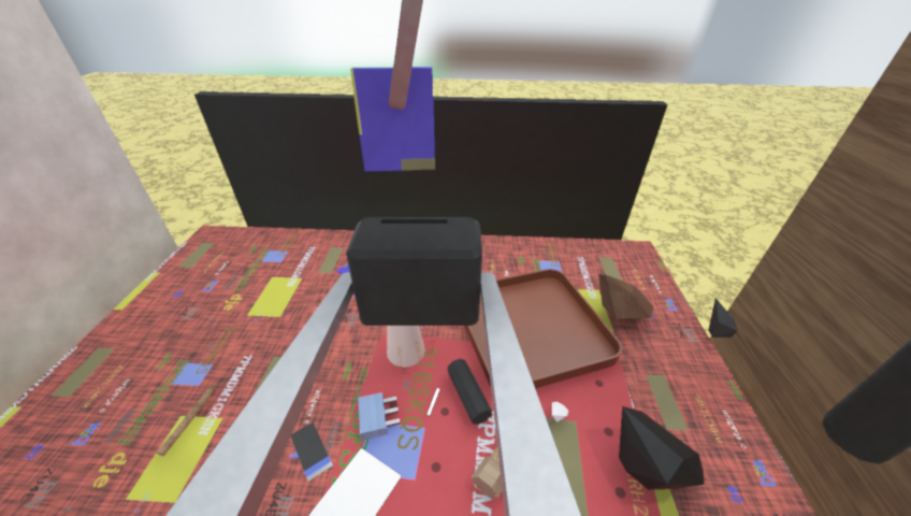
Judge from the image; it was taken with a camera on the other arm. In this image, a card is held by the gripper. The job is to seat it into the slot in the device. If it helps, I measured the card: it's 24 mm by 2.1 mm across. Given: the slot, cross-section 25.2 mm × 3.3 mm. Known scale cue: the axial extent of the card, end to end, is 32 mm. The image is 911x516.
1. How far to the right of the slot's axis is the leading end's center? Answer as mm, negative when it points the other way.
-3.3
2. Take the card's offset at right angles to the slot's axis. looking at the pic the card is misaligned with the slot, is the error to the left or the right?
to the left
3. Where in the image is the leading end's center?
[400, 169]
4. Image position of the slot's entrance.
[414, 221]
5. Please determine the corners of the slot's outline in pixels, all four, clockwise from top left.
[381, 219], [447, 219], [447, 223], [380, 223]
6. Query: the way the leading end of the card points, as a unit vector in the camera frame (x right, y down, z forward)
[-0.01, 0.80, 0.60]
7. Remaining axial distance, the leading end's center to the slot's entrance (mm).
20.8 mm
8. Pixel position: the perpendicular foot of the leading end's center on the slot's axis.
[410, 169]
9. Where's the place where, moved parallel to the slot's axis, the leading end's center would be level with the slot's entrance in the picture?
[405, 221]
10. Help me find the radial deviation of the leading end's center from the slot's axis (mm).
3.4
